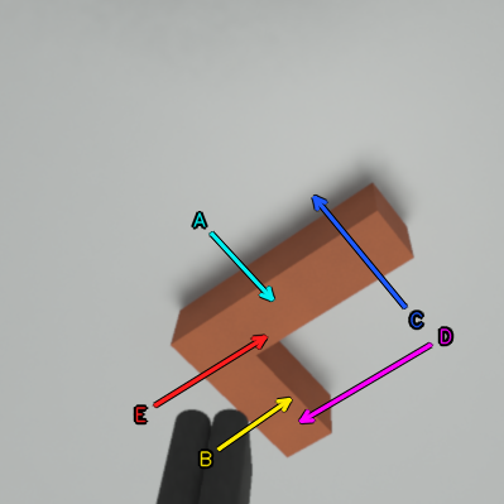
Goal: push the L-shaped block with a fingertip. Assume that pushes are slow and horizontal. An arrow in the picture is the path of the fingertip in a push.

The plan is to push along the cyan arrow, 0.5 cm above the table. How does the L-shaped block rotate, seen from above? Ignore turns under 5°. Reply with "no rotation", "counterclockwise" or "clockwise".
no rotation
